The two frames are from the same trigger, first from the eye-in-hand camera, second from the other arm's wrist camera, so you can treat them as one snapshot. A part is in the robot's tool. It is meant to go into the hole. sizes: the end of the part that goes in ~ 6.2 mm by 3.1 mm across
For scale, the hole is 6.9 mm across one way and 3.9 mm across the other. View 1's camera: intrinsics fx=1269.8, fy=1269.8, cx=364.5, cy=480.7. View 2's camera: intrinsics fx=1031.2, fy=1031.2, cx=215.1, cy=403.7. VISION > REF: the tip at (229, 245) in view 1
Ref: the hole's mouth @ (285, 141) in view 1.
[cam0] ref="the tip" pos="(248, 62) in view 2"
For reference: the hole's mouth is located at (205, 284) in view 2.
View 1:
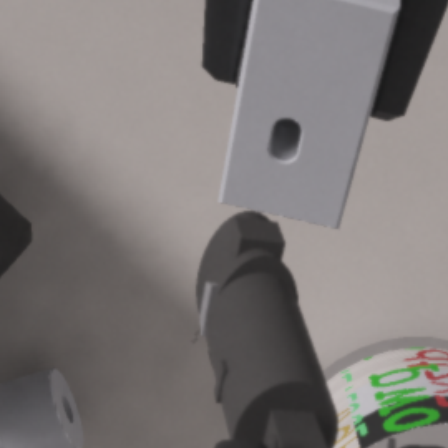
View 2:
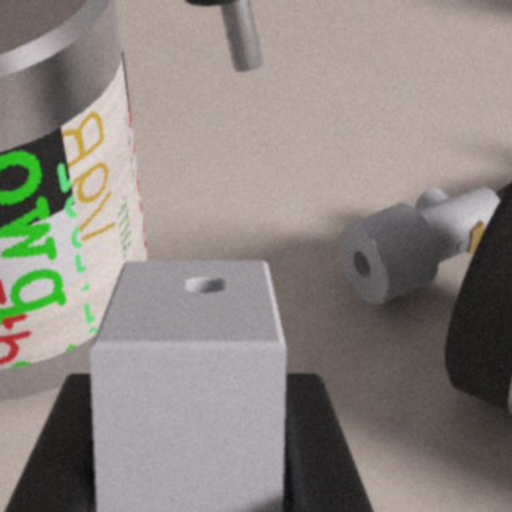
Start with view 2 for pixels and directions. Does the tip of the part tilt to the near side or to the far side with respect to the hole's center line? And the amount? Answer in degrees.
Far side, 14°

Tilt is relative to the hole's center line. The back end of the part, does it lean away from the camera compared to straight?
No

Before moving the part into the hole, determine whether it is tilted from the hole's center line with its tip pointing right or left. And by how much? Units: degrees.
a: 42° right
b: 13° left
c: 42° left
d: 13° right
d

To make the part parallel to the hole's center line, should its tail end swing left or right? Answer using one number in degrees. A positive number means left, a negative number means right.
-13

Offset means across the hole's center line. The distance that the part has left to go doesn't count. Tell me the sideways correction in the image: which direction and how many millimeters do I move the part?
Left, 4.6 mm
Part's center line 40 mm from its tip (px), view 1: (284, 432)
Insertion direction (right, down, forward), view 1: [0.06, -0.76, 0.65]
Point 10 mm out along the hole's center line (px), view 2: (205, 194)
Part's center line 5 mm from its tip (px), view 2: (237, 14)
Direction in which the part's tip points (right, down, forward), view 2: [0.23, 0.81, 0.54]
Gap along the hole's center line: 2.36 cm
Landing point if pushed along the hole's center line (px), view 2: (246, 283)
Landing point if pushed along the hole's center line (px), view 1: (252, 135)
